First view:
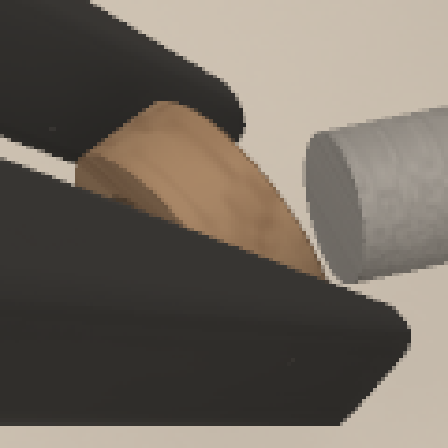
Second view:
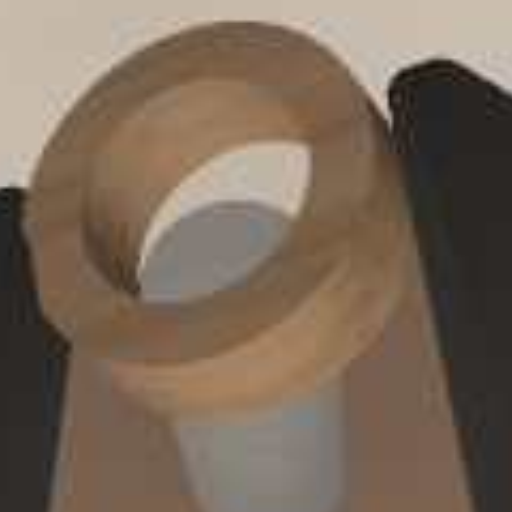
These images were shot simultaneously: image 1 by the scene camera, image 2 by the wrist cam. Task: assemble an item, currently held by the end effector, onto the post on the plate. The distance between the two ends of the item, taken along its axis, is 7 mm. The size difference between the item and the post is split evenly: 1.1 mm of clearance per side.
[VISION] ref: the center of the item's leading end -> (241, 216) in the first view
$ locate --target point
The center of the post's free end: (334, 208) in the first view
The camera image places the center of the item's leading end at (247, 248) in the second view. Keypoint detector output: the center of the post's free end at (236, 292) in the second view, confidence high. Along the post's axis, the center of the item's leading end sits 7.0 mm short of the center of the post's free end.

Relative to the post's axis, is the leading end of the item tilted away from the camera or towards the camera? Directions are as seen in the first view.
away
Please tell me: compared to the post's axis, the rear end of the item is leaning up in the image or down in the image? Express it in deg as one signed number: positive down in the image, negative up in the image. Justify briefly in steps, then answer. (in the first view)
Leading end at (241, 216)
10 mm back along its center line: (136, 295)
If it were straight, that would be at (113, 243)
The difference has a component of 55.4 px down in the image
At about 13.75 px/mm, that's 55.4 / 13.75 = 4.0 mm
Its rear end leans asin(4.0 / 10) = 24° that way, so its leading end points up in the image
Answer: 24
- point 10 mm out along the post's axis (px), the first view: (208, 234)
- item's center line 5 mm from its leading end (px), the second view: (210, 207)
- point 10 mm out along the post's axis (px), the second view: (226, 236)
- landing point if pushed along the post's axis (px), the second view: (254, 287)
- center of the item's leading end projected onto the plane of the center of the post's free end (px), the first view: (328, 198)
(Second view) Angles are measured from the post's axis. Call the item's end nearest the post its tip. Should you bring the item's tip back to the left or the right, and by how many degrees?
The left, 20°
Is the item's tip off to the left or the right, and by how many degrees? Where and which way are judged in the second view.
The right, 20°
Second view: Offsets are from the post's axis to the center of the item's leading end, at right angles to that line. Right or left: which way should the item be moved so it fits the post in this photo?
left
